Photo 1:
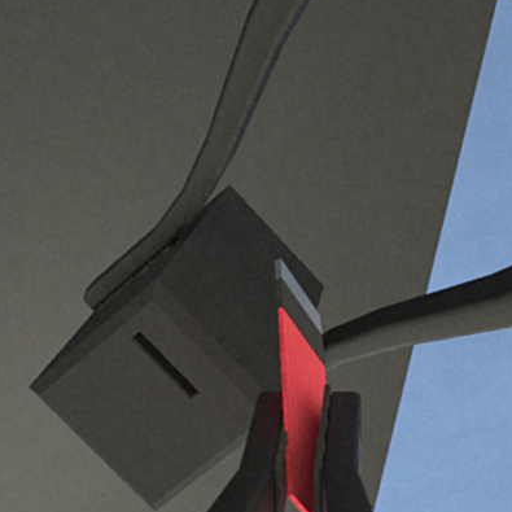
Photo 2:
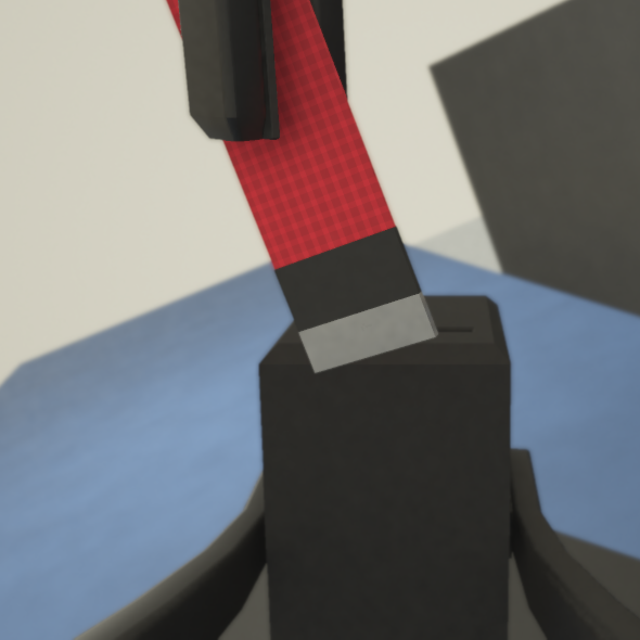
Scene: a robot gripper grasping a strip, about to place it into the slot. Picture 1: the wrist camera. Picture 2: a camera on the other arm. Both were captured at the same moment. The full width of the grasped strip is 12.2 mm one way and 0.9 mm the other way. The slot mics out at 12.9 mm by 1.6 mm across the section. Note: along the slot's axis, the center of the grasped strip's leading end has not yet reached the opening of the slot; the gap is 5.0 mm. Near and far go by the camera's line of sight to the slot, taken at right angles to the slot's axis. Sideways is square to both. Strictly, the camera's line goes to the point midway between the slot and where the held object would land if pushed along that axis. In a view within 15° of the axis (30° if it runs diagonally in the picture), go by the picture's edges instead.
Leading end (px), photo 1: (297, 288)
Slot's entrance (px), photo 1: (165, 365)
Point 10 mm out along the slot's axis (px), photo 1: (144, 398)
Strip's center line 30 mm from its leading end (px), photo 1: (311, 460)
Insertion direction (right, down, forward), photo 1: [0.06, -0.24, 0.97]
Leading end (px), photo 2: (375, 353)
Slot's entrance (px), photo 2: (419, 329)
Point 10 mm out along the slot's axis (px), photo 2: (419, 248)
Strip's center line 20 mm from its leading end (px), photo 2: (290, 139)
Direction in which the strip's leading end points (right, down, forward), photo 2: [0.35, 0.93, 0.10]
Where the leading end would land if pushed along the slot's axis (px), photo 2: (376, 407)
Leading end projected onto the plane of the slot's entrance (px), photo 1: (303, 275)

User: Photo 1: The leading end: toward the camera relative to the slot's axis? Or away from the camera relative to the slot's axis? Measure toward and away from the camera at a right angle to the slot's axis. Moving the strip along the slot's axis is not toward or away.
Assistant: Toward

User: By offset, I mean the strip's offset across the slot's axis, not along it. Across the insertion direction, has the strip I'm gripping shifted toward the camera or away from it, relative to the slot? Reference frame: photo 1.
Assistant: It has shifted toward the camera.

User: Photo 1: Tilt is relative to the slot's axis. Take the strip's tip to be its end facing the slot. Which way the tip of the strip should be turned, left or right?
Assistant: It should be turned to the right.

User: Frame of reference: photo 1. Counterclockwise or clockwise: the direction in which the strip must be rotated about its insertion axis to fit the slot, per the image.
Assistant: counterclockwise

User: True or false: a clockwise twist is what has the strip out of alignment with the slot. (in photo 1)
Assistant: True

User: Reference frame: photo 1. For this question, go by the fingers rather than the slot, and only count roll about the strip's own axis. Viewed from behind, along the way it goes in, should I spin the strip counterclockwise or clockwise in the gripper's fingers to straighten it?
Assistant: clockwise

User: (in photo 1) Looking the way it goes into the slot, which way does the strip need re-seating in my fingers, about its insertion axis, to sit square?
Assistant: Clockwise

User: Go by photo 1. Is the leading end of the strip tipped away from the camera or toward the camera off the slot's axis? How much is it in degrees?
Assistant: Toward, 11 deg

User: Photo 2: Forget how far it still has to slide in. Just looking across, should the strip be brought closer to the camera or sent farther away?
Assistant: farther away

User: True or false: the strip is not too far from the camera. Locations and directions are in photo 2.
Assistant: True
